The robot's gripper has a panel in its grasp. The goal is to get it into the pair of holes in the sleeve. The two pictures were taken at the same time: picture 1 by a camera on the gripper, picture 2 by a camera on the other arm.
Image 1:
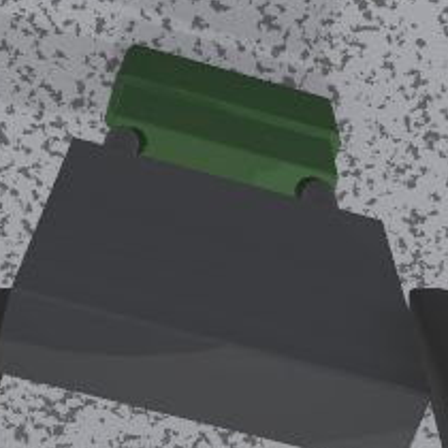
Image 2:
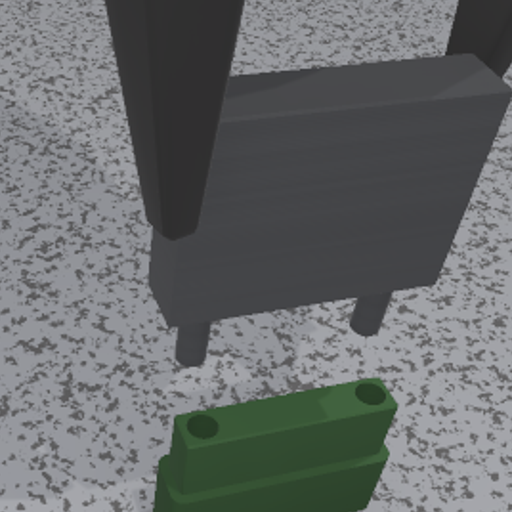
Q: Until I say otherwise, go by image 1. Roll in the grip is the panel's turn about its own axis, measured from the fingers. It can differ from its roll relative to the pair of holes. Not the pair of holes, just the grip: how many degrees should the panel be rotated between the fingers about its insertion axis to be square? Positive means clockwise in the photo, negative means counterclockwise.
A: -17°
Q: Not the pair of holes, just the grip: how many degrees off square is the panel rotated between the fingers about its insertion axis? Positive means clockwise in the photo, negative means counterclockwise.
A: 17°
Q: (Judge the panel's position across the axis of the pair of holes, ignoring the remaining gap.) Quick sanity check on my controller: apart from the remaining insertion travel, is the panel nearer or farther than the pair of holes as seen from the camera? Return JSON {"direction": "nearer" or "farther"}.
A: {"direction": "nearer"}
